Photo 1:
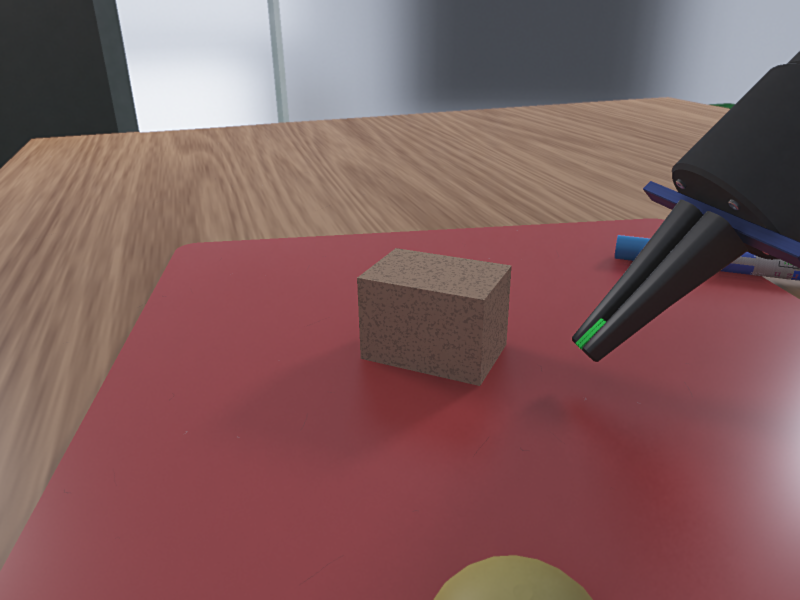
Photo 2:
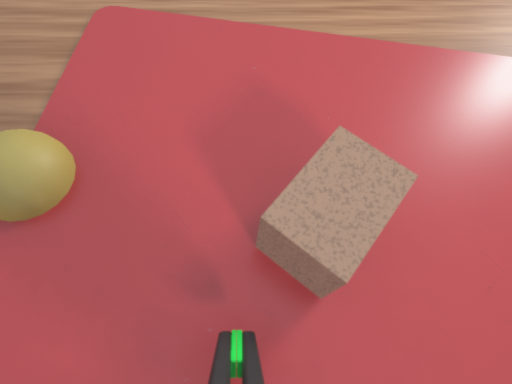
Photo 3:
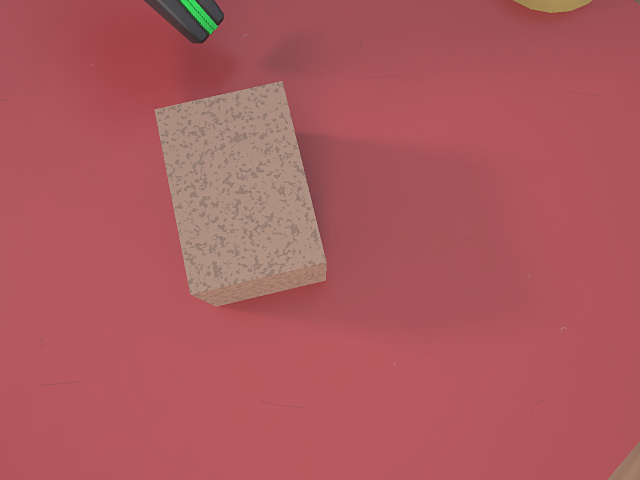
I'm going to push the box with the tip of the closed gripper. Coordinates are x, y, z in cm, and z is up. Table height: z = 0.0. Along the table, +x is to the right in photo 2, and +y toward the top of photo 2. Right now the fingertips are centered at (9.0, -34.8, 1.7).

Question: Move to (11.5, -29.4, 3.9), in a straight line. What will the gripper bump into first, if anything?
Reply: The box

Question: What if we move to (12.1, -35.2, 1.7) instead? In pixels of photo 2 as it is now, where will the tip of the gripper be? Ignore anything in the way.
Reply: (307, 346)
